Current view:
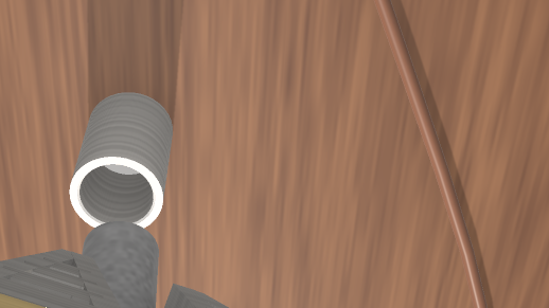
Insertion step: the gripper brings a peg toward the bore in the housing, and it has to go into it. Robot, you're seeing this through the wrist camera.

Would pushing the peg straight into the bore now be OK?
Not yet. Swing the peg's rear end 2.9 degrees left, pivoting on its leading end. Shift the peg 2 mm left and 12 mm farther from the camera. Then slide it straight in.
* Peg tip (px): (120, 250)
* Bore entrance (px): (115, 196)
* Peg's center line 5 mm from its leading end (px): (117, 277)
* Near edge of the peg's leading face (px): (126, 221)
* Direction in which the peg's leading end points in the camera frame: [0.13, -0.60, 0.79]
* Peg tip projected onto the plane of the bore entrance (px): (143, 132)
